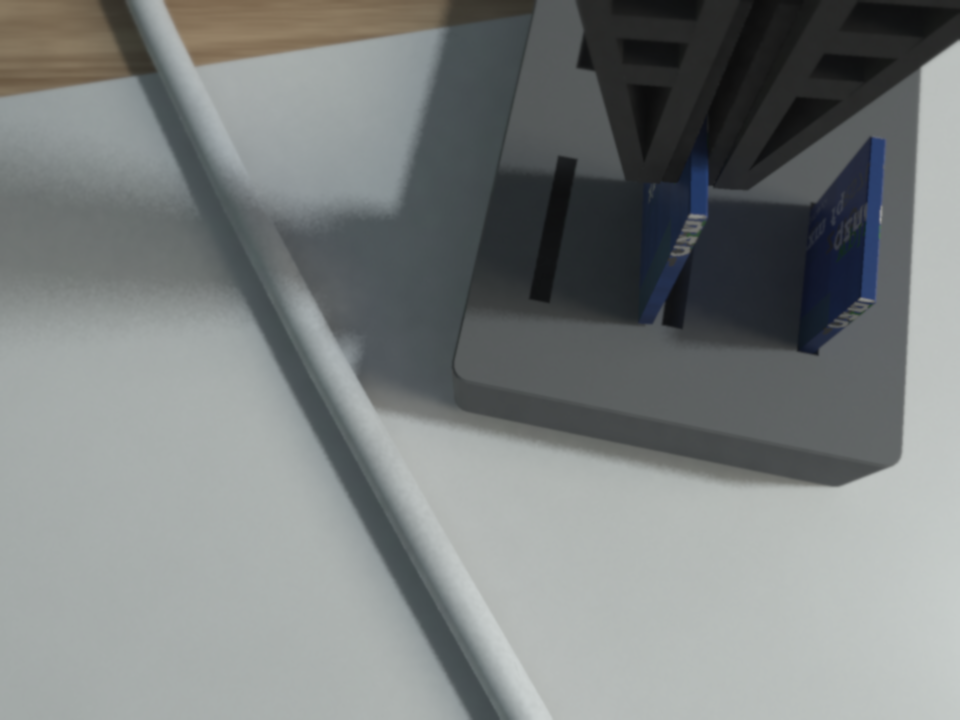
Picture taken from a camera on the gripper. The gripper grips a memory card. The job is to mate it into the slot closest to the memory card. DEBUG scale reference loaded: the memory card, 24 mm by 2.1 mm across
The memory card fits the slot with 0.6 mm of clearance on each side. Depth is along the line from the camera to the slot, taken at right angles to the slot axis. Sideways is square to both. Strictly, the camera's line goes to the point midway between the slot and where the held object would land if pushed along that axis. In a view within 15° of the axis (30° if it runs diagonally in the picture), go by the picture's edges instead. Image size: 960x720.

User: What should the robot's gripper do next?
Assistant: Turn the memory card 6° clockwise, as seen from its back end. Move the memory card 4.7 mm right and 2.7 mm to the far side. Then slide it straight in.
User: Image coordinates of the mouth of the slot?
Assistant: (683, 251)
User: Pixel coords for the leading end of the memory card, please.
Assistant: (647, 251)
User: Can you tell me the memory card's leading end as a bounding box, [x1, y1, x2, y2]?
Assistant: [637, 181, 656, 325]
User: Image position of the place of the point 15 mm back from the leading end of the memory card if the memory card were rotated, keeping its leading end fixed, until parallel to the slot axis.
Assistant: (670, 202)
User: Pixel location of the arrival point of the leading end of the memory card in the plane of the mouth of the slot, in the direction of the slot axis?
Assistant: (647, 252)
